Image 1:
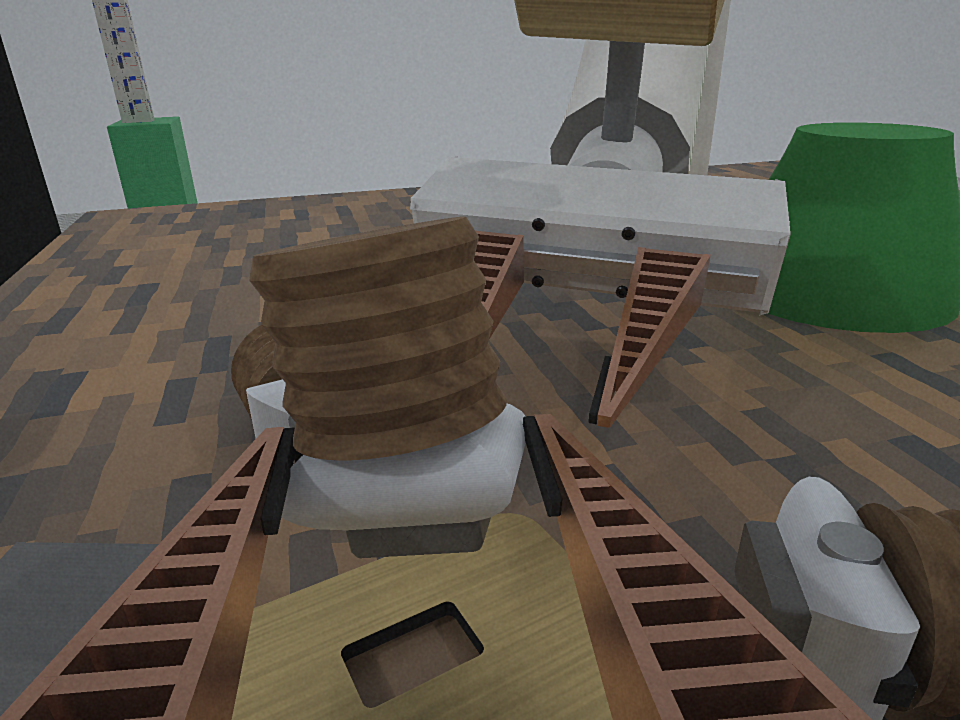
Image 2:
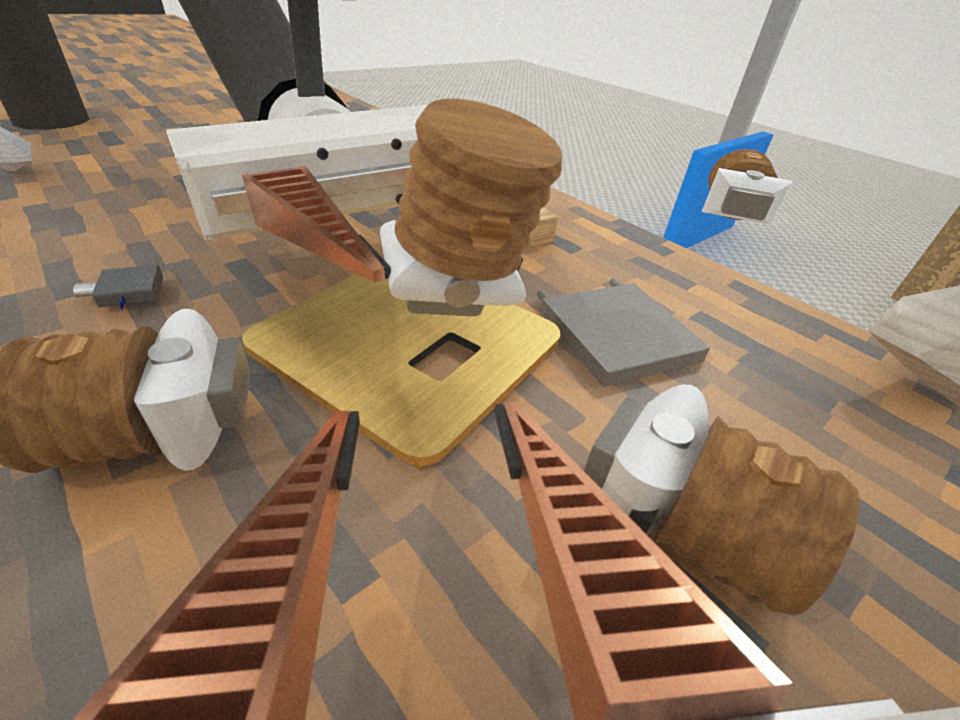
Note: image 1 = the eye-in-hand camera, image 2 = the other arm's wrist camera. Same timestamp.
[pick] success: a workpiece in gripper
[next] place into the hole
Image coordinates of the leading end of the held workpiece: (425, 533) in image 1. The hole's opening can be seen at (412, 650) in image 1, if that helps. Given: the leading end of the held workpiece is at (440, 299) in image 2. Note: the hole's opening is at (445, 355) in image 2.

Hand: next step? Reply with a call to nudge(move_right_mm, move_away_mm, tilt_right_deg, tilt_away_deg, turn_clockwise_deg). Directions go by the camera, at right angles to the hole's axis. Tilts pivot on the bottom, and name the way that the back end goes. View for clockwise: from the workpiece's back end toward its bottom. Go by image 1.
nudge(-4.9, -3.1, 7, -13, -39)
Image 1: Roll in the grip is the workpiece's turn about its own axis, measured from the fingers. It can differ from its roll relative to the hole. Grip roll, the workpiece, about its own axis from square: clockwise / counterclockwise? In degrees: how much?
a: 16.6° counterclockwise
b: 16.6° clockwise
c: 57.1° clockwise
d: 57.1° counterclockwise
b
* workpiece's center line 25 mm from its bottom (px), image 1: (402, 426)
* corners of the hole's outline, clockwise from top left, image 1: (338, 648), (450, 598), (487, 651), (366, 711)
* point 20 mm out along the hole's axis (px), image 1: (406, 585)
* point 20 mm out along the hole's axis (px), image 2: (447, 316)
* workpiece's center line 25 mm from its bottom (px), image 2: (458, 245)
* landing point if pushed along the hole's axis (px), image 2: (438, 362)
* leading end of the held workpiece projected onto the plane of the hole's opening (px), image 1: (432, 636)
